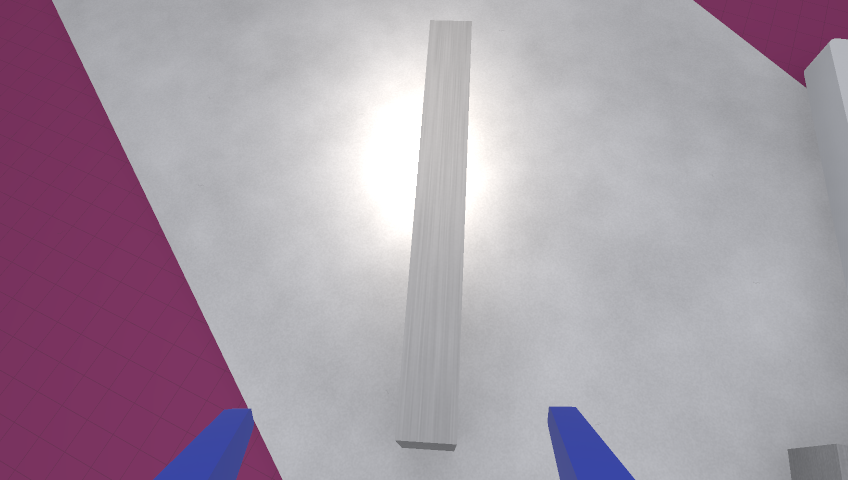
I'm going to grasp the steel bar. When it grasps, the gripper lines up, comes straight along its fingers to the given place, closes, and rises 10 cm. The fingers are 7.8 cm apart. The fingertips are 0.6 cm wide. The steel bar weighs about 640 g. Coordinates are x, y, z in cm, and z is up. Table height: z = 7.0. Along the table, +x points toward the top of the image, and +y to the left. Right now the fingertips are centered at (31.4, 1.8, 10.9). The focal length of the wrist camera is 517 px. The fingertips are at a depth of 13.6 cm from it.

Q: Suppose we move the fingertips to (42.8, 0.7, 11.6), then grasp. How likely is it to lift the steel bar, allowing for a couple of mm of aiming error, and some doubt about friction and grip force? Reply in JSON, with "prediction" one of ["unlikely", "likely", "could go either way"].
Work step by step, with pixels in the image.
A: Open fingertips: (324, 72) and (548, 67)
Their height above the table: 4.6 cm
Way in: clear.
Between the pads: nothing. They close 1.8 cm to the side of it.
Answer: {"prediction": "unlikely"}
